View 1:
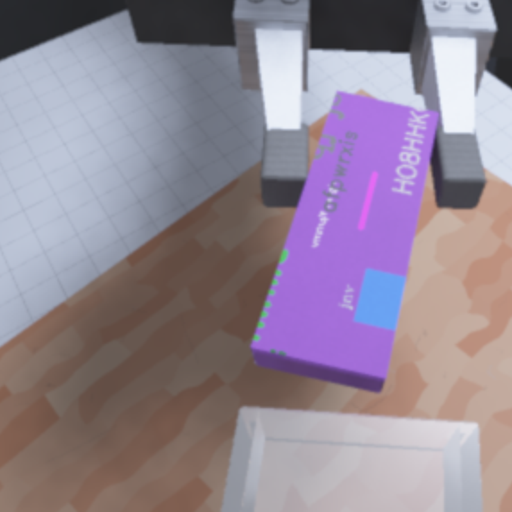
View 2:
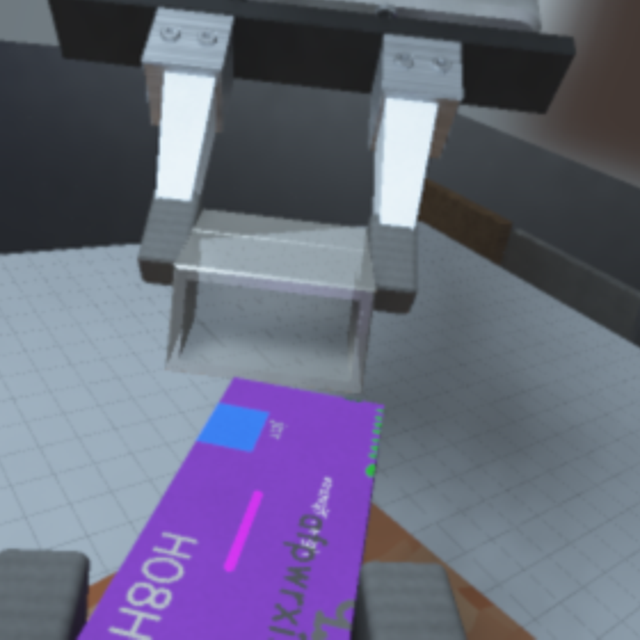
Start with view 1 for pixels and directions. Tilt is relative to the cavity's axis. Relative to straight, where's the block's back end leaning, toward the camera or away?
It's leaning toward the camera.
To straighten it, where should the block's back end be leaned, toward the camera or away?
It should be leaned away from the camera.
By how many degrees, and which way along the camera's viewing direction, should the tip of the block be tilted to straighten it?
3° toward the camera
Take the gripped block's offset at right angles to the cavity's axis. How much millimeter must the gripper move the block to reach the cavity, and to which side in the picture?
7.1 mm to the right
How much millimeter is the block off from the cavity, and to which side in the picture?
7.1 mm to the left
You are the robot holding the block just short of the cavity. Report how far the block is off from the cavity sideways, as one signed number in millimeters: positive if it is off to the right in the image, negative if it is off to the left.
-7.1 mm
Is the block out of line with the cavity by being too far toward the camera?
No
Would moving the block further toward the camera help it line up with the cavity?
Yes
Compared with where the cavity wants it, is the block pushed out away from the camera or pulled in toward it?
Pushed out
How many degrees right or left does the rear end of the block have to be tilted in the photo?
9° left.
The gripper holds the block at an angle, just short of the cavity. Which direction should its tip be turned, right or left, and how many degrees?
Right, 9 degrees
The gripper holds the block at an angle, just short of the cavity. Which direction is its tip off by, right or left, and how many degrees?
Left, 9 degrees
